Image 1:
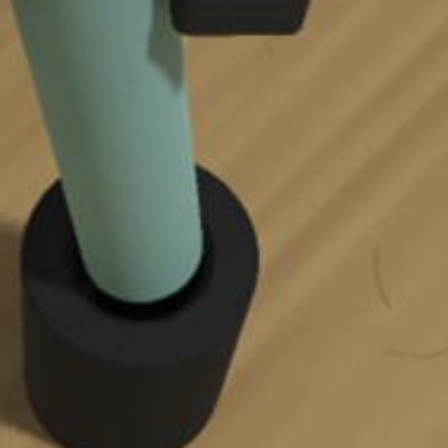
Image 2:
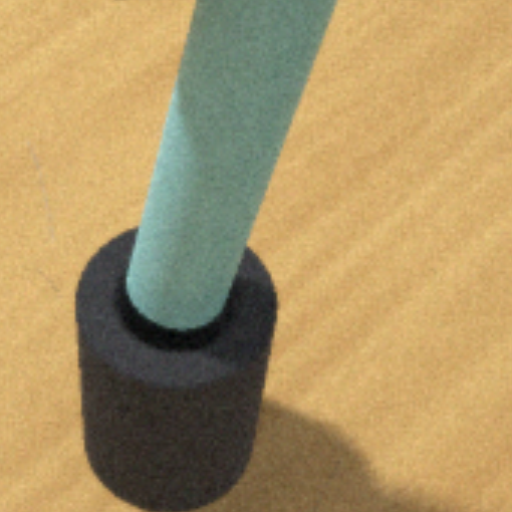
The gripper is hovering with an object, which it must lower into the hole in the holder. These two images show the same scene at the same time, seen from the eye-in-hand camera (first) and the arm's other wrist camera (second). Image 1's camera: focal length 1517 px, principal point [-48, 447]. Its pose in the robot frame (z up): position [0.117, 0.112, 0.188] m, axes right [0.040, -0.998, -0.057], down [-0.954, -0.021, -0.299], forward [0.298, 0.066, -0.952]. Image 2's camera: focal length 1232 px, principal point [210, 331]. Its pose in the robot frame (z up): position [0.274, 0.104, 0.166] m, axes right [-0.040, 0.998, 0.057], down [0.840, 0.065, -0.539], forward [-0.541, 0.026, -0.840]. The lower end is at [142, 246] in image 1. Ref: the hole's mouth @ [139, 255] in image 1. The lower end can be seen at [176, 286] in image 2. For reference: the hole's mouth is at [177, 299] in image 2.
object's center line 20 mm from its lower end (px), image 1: [125, 158]
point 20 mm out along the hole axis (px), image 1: [152, 167]
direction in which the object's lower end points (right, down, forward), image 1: [0.20, 0.29, 0.94]
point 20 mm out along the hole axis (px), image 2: [183, 200]
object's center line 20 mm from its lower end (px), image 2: [208, 185]
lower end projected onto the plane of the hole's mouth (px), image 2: [176, 298]
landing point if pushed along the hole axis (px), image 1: [140, 256]

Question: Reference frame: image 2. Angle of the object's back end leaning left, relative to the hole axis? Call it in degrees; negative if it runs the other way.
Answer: -8

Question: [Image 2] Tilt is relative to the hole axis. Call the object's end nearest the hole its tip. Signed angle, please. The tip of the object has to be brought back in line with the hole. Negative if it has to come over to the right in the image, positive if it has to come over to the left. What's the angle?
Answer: -8°

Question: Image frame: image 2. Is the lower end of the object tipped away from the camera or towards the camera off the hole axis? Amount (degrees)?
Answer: 0°

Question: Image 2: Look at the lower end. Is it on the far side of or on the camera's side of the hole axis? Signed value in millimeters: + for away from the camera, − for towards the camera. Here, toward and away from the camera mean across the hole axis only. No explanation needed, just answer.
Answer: 0.2
